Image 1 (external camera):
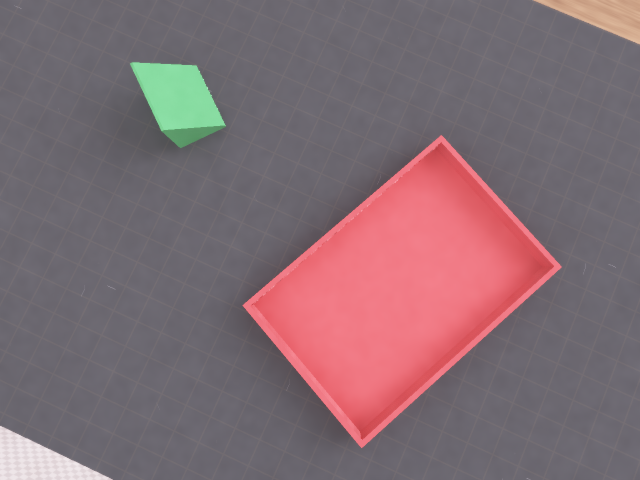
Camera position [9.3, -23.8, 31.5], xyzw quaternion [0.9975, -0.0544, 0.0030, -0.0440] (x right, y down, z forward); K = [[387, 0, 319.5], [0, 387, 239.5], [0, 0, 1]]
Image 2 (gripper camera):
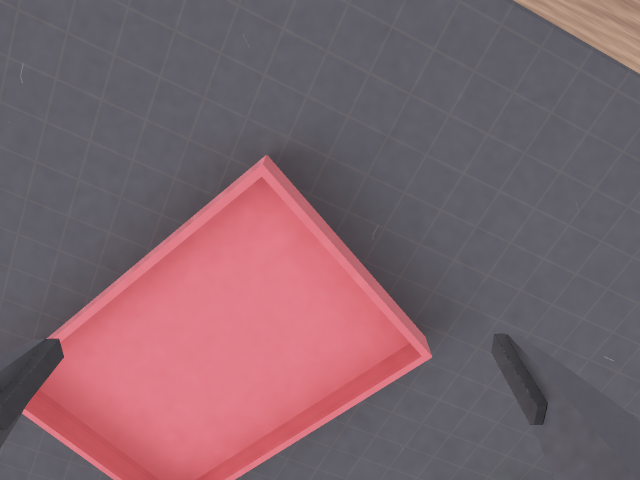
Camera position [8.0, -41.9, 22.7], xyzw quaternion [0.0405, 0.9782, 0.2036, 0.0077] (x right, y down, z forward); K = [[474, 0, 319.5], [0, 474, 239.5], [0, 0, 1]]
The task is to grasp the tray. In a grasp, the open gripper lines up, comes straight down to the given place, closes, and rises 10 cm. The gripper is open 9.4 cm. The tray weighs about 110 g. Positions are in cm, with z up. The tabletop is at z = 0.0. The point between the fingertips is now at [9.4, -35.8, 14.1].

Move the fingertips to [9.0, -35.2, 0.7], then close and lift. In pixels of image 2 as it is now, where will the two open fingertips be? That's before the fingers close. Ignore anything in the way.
[213, 187] and [408, 184]

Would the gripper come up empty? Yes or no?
Yes

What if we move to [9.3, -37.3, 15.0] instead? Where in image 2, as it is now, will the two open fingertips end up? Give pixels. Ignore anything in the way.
[21, 308] and [521, 303]

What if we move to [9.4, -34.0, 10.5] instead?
[138, 323] and [448, 320]
